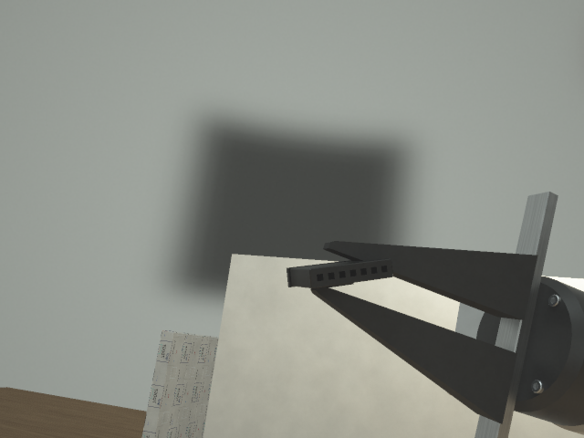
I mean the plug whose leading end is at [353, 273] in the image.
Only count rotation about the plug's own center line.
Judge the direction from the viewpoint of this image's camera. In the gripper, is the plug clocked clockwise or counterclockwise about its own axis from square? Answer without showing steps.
Counterclockwise
